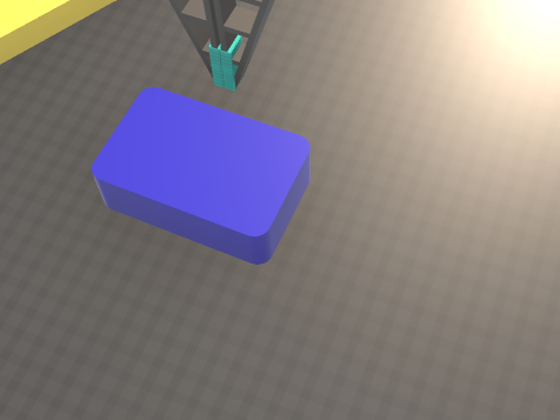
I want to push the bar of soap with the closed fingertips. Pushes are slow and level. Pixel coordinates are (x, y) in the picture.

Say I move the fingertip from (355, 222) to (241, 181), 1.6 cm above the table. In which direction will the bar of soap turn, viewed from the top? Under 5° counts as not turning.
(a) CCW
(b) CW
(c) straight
c
